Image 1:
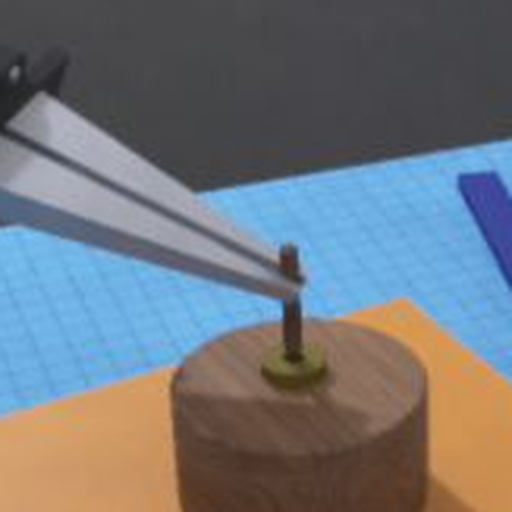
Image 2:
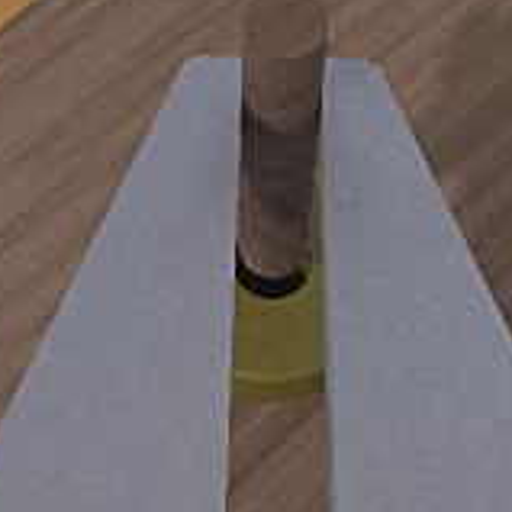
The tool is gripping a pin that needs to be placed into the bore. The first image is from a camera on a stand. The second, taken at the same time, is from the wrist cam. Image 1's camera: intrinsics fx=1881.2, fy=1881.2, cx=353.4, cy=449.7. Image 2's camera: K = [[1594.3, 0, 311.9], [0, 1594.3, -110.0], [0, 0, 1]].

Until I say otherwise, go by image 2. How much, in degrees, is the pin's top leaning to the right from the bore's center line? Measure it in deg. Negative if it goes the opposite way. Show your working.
Tip at (273, 246)
30 mm back along its center line: (284, 36)
If it were straight, that would be at (284, 36)
The difference has a component of 0.0 px to the left
At about 16.02 px/mm, that's 0.0 / 16.02 = 0.0 mm
Its top leans asin(0.0 / 30) = 0° that way
So: 0
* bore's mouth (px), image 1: (293, 357)
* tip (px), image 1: (293, 348)
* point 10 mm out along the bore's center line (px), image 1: (292, 326)
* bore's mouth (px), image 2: (272, 261)
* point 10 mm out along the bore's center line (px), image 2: (275, 203)
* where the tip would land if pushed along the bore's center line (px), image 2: (272, 262)
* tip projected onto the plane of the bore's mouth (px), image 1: (293, 357)
